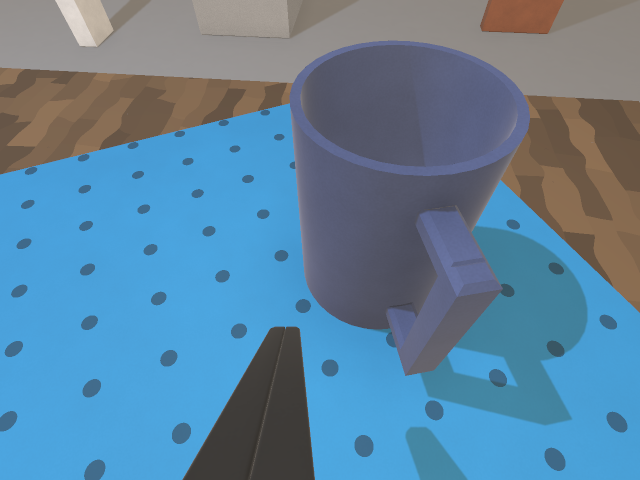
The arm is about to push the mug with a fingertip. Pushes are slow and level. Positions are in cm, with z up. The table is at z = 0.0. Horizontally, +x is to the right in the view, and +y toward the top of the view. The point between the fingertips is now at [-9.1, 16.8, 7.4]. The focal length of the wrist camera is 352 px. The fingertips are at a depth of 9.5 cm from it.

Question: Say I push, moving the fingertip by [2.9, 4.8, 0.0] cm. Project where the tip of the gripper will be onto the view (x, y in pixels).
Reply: [376, 202]

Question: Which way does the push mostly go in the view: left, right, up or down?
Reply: up

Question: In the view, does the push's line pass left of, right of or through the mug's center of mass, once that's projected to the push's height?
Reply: Through it

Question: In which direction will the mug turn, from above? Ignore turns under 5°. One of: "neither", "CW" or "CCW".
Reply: neither

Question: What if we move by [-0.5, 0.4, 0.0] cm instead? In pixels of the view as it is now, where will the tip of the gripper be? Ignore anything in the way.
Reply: [270, 318]

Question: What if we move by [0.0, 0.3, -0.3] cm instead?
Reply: [287, 327]

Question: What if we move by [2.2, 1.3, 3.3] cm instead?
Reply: [377, 217]

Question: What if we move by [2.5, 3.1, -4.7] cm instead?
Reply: [357, 305]
